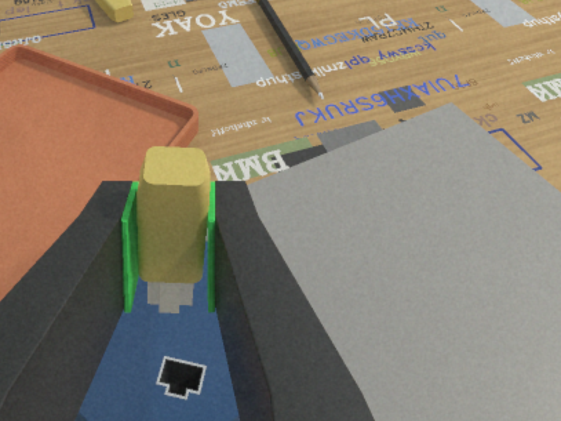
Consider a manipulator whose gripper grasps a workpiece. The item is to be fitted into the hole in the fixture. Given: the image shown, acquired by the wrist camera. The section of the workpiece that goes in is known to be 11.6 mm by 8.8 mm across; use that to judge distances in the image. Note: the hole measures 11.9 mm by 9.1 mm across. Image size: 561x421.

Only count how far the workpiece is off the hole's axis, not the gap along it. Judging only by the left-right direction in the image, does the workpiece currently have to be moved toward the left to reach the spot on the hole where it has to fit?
No

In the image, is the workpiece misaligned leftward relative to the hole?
Yes

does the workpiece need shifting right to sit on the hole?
yes

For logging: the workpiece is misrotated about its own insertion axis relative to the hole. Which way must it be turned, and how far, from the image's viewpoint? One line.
clockwise 13 degrees

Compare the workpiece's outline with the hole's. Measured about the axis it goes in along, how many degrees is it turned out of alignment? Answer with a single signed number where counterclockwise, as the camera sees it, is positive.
+13 degrees

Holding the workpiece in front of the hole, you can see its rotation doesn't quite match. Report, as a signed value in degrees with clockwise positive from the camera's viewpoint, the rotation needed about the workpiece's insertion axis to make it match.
+13 degrees

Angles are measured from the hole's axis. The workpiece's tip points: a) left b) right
a

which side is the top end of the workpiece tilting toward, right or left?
right

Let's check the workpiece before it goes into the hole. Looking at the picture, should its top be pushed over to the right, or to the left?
Left

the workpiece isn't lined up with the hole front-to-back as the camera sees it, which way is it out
back, away from the camera
